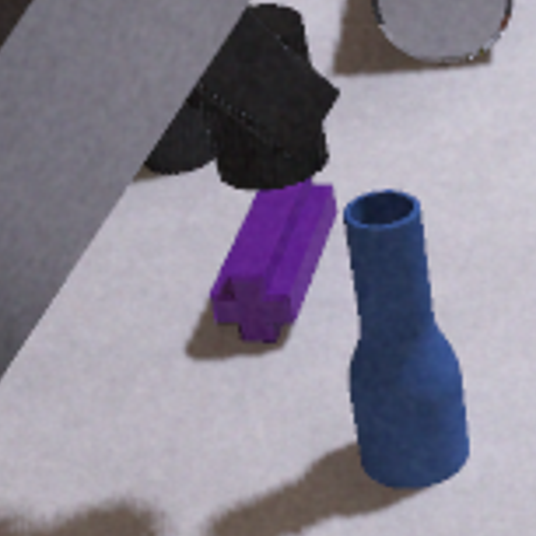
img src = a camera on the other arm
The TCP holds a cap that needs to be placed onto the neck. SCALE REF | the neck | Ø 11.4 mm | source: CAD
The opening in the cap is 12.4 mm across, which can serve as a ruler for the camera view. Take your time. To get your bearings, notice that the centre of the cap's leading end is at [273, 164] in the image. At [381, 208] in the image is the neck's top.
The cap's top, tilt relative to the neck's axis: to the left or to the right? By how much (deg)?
Left, 2°
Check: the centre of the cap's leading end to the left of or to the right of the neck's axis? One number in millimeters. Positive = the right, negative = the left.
-14.3
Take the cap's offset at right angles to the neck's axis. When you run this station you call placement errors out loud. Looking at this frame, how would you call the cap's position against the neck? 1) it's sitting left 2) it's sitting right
1
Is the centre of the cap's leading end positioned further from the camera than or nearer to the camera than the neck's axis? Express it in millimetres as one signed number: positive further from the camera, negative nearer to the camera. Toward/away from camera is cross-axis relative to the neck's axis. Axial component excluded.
+5.0
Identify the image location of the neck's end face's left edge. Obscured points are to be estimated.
[342, 214]
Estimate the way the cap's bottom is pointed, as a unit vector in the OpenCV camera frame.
[0.09, 0.82, 0.57]
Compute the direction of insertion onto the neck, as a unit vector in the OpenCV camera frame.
[0.05, 0.80, 0.60]
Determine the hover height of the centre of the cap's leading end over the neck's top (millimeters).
6.9 mm
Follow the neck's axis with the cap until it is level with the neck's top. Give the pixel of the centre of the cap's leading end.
[281, 205]
